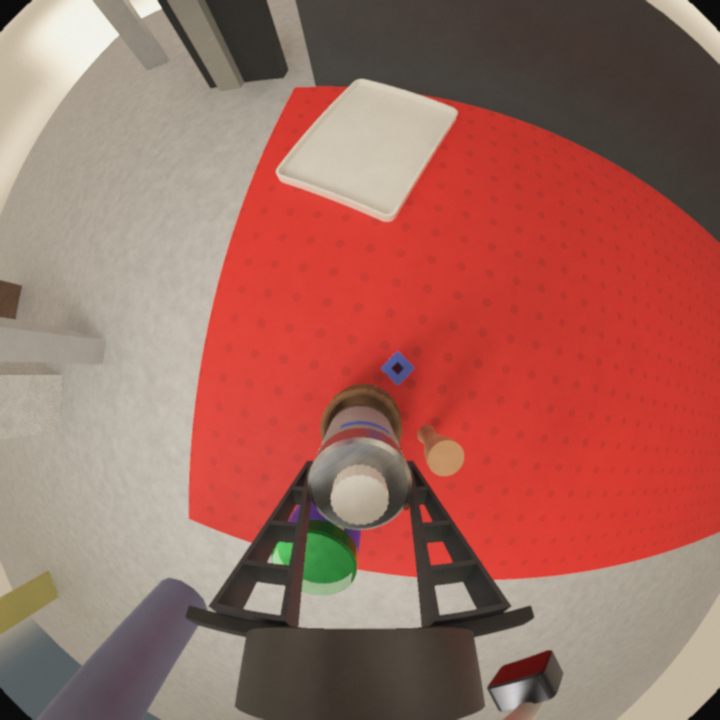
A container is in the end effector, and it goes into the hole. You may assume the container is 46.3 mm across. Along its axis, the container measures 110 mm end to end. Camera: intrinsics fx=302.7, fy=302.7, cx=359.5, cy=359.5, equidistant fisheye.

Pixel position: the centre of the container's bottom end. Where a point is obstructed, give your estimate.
[360, 433]
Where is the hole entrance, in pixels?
[360, 429]
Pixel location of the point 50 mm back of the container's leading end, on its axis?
[360, 454]
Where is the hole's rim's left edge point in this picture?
[326, 429]
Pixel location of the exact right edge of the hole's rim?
[395, 429]
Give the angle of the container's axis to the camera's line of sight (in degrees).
14.5°
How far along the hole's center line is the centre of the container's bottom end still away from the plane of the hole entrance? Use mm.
Unclear from nearly end-on: roughly 0 to 21 mm. A look from the side would help.
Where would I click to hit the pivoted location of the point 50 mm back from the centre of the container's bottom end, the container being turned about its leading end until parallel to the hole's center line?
[356, 450]
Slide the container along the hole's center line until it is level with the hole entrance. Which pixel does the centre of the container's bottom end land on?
[360, 431]
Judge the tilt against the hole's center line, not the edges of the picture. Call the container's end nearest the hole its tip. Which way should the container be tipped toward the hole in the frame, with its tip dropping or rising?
dropping
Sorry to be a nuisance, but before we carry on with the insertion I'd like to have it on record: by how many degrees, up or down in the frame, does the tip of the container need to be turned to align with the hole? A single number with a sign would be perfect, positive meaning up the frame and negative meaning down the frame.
-2.6°
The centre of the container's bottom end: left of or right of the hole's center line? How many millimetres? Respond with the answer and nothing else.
0.0 mm
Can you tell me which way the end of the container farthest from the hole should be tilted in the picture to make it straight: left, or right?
Left
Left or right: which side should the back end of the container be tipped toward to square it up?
Left
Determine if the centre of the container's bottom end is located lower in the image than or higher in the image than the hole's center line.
lower
